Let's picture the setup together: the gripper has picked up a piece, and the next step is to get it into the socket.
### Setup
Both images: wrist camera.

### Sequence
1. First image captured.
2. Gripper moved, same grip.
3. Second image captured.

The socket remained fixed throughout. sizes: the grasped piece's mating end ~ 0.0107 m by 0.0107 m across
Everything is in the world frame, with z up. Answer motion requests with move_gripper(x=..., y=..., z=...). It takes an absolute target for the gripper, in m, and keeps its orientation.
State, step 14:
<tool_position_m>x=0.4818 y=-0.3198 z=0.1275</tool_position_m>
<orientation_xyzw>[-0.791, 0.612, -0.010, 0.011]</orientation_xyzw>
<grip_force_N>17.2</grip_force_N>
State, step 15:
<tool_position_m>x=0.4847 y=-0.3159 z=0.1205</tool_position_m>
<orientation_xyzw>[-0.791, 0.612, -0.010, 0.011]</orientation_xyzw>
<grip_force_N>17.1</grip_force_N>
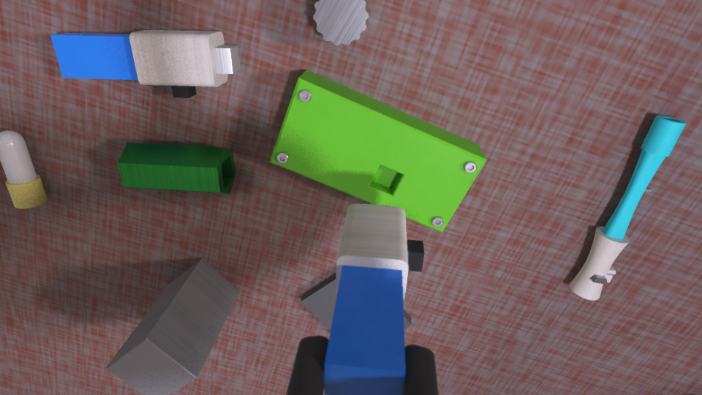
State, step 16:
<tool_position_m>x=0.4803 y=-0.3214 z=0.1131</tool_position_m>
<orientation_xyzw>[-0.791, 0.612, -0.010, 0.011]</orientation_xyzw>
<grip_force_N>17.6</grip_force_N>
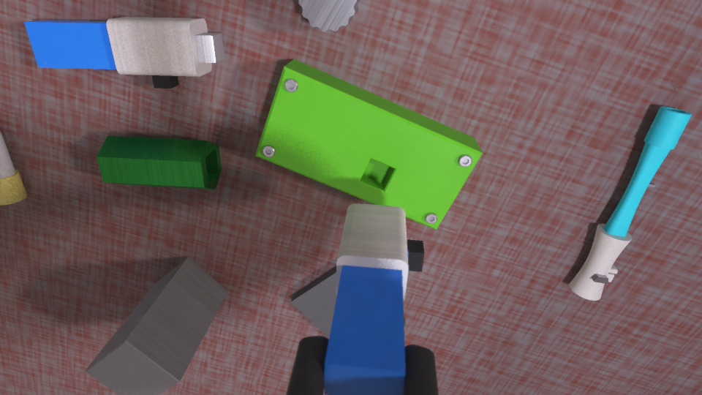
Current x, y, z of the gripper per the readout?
x=0.4803 y=-0.3214 z=0.1131
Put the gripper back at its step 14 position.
move_gripper(x=0.4818, y=-0.3198, z=0.1275)
